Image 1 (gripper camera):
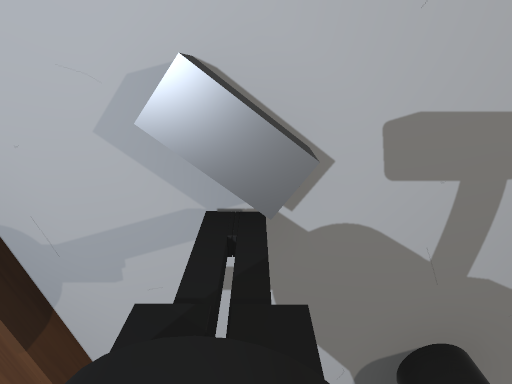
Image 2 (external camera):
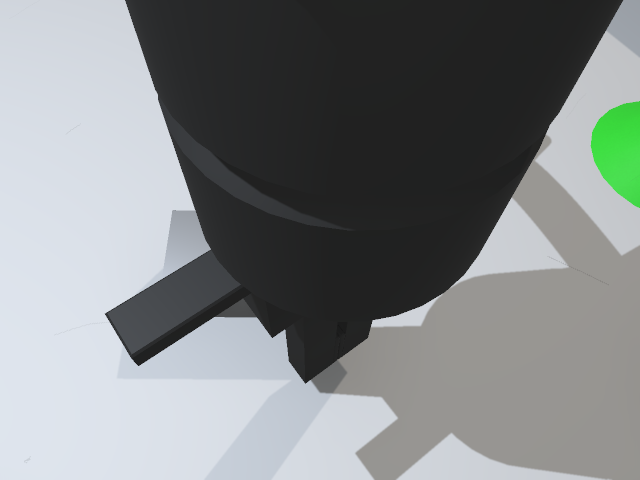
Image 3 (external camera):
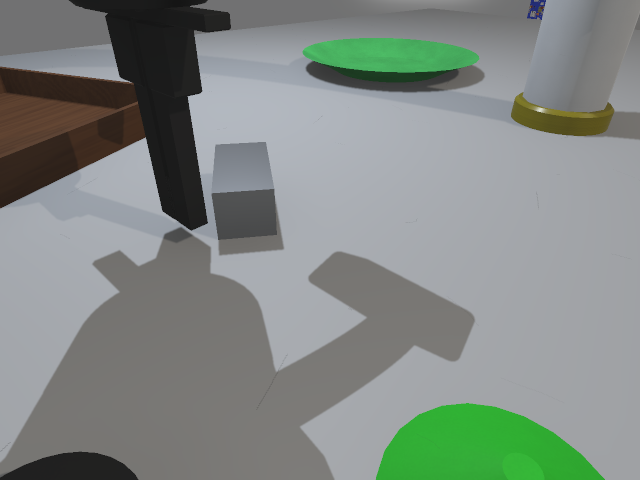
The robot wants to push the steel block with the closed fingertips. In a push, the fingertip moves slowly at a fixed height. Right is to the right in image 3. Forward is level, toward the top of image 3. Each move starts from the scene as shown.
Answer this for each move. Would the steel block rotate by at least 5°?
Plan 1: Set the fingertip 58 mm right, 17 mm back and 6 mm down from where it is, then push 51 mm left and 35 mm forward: Yes.
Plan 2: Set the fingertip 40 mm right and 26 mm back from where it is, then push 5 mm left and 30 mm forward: No.
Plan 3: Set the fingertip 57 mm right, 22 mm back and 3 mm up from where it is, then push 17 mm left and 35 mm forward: No.
